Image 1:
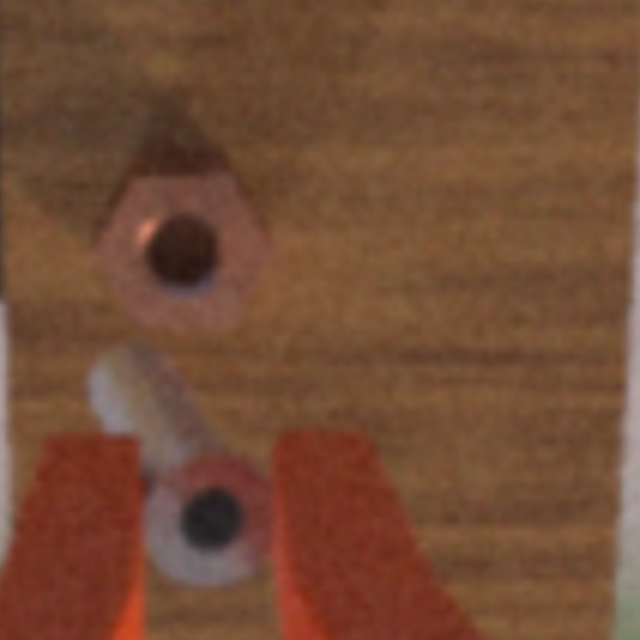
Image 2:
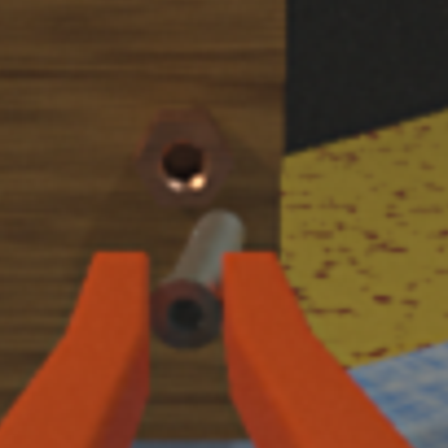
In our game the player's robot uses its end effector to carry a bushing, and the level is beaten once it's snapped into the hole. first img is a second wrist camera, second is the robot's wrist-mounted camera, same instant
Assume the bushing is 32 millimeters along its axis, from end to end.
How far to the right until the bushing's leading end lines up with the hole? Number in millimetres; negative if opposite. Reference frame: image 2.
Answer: -4.5
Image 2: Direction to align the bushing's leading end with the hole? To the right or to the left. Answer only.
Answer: Left
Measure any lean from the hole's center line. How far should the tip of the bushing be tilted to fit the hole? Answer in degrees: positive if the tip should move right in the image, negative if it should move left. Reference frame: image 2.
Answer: -10.5°
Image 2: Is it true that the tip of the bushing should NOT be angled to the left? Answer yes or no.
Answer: no
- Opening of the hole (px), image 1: (183, 253)
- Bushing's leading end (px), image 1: (132, 386)
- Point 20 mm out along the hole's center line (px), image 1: (185, 312)
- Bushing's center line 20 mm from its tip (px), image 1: (180, 466)
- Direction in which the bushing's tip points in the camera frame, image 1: [-0.17, -0.30, 0.94]
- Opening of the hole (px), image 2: (183, 164)
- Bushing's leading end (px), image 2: (219, 234)
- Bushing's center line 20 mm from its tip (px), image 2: (198, 282)
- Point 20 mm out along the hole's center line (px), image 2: (186, 197)
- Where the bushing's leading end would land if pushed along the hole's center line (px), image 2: (209, 162)
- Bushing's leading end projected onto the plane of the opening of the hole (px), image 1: (136, 256)
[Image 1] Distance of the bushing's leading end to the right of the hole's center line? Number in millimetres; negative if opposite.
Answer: -4.5
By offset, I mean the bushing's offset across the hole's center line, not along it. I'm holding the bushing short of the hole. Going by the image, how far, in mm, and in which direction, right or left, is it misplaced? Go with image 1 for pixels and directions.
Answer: 4.5 mm, left
